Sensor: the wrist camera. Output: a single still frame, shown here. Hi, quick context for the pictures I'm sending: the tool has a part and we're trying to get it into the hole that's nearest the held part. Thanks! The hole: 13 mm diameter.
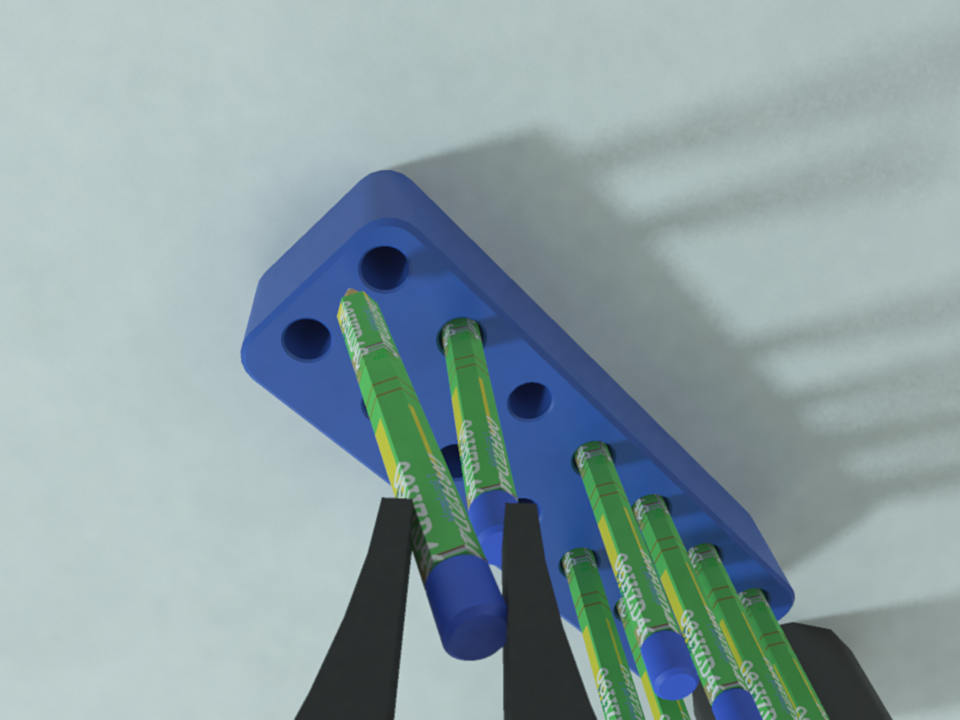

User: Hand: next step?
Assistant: Tilt the part's rear end 9° left and 2° to the far side, pivoting on its leading end. Move the part 9.3 mm right and 4.0 mm to the near side. Then guide it straight in.
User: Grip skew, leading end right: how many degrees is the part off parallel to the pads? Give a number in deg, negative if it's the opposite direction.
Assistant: -16
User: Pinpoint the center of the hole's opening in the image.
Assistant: (385, 269)
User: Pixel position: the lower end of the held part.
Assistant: (349, 289)
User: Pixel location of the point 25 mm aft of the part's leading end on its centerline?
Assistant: (364, 329)
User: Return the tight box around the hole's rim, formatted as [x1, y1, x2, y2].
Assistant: [360, 247, 409, 291]
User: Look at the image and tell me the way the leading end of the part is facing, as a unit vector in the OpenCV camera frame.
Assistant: [-0.26, -0.45, 0.85]
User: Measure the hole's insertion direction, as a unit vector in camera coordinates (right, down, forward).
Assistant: [-0.10, -0.49, 0.87]
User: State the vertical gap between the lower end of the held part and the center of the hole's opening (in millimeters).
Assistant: 4.6 mm
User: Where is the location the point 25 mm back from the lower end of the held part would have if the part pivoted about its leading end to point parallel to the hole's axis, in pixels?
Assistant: (347, 334)
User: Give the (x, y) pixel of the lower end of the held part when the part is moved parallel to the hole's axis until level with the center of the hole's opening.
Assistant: (350, 282)
